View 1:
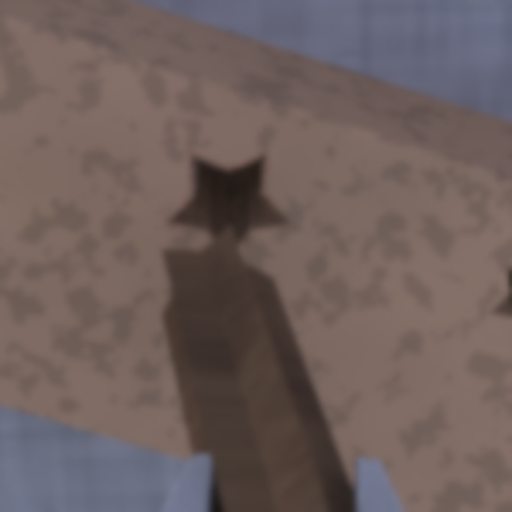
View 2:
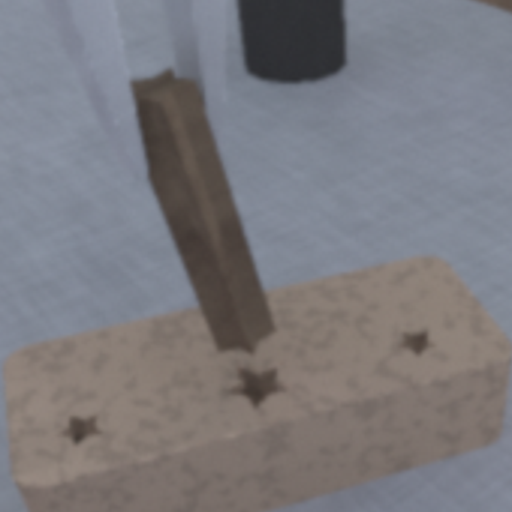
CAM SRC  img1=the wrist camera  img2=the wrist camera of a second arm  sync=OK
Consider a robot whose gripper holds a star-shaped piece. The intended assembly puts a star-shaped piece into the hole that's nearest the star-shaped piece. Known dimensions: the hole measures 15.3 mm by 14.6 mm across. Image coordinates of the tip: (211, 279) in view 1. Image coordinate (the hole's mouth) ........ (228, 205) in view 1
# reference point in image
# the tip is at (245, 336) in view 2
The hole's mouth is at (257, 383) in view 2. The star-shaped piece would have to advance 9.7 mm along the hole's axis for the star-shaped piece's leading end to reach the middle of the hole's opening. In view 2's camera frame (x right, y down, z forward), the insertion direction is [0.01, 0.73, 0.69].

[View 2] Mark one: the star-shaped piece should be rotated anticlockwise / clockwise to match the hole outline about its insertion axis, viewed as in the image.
clockwise
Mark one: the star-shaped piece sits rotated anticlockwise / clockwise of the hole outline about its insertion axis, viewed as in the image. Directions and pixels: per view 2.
anticlockwise
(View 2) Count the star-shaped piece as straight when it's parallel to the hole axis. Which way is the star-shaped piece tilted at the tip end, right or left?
Right
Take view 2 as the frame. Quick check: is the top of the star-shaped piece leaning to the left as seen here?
Yes.
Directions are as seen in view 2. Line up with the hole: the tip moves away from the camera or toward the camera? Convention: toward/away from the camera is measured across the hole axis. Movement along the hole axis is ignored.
toward
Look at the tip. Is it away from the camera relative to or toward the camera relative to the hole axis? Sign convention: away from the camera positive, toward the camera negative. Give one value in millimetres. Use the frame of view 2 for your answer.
6.4
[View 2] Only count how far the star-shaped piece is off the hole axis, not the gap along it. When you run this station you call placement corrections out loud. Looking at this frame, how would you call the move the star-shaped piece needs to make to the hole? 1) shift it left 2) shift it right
2
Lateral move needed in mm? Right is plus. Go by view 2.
1.2 mm
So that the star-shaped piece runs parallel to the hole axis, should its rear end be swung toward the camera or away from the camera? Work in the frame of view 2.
away
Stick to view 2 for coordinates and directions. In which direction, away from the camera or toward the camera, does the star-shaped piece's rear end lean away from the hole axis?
toward
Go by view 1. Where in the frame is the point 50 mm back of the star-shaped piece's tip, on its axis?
(273, 491)
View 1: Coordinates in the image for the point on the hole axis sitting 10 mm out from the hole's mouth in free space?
(226, 233)
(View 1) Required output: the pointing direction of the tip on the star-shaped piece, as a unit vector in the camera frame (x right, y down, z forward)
[-0.13, -0.33, 0.93]
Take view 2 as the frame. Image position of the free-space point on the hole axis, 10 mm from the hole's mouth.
(252, 351)
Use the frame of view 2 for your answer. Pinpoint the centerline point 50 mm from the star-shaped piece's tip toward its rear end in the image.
(176, 147)
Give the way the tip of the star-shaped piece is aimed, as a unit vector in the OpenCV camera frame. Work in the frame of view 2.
[0.15, 0.68, 0.72]
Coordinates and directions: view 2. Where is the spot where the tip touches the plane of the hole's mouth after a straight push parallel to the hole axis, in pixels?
(250, 366)
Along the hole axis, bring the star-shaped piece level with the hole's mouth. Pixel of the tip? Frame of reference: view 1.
(213, 251)
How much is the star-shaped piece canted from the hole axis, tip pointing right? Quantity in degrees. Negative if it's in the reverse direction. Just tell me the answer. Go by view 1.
-8
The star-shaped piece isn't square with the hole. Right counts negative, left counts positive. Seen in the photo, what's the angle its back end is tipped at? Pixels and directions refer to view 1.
-8°
